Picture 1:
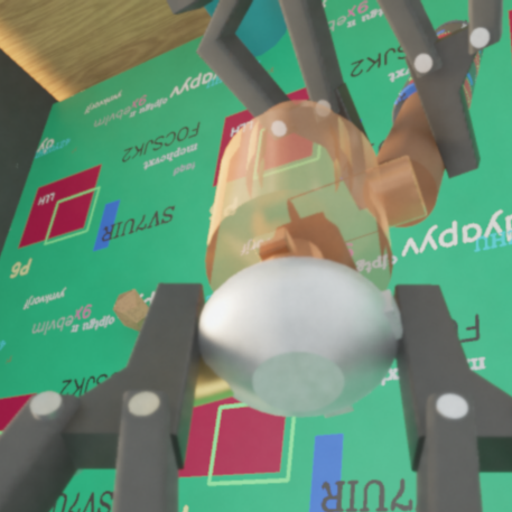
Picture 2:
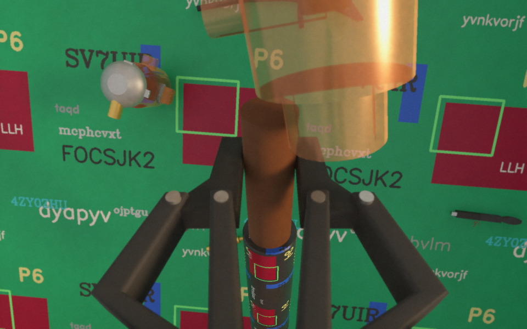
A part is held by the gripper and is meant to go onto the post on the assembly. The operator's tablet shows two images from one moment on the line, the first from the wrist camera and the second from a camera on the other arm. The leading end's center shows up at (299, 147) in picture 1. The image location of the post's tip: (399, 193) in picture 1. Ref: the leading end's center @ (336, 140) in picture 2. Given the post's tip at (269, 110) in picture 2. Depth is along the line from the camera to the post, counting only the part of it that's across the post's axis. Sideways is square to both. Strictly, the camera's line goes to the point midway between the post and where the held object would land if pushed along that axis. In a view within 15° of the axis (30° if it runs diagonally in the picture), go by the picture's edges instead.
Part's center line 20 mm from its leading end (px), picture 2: (330, 67)
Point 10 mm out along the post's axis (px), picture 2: (269, 83)
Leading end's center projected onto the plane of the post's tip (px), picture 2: (334, 152)
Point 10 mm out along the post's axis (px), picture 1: (393, 208)
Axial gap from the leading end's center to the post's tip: 4.4 mm
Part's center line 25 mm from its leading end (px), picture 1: (299, 199)
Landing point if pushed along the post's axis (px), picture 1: (304, 142)

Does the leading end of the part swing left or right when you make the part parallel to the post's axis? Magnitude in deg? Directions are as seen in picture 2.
11° left

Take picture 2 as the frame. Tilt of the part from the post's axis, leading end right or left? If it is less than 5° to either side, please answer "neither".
Right

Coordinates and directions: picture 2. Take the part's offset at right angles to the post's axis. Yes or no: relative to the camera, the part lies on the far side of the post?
No

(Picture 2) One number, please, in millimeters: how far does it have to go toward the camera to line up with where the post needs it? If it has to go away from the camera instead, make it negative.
-20.6 mm

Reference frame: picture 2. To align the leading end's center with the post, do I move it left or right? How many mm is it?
21.2 mm left

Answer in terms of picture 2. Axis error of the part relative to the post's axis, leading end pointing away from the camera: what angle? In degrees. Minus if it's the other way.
-14

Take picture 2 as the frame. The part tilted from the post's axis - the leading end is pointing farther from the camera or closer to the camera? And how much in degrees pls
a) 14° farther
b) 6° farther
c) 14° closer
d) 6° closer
c

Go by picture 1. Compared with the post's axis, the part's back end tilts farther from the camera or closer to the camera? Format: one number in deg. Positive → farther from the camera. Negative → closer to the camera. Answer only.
1

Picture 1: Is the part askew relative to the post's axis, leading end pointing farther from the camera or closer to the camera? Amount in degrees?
1° closer
